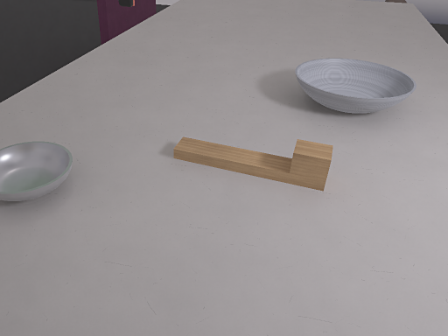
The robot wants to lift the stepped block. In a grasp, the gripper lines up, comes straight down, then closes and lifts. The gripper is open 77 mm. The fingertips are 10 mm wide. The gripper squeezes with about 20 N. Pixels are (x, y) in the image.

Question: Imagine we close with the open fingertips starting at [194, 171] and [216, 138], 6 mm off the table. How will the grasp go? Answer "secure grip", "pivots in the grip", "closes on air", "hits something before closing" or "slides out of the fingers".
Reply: secure grip
